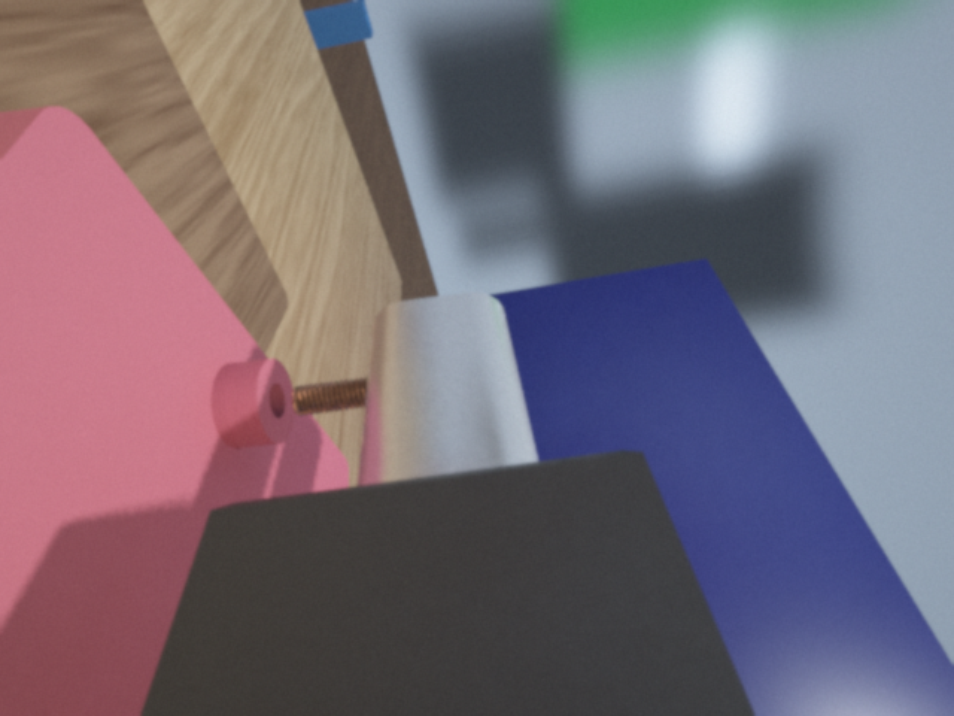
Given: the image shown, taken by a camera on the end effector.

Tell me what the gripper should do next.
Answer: It's lined up and straight, so slide it straight in.
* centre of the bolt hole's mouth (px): [277, 400]
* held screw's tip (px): [297, 401]
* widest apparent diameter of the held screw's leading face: 30 px
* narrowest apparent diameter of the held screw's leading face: 12 px
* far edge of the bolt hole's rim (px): [285, 399]
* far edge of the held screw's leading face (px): [303, 400]
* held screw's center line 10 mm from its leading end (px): [360, 392]

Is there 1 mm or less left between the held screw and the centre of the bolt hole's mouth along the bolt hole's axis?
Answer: no
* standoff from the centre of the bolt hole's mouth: 3.3 mm
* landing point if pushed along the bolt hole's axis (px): [276, 403]
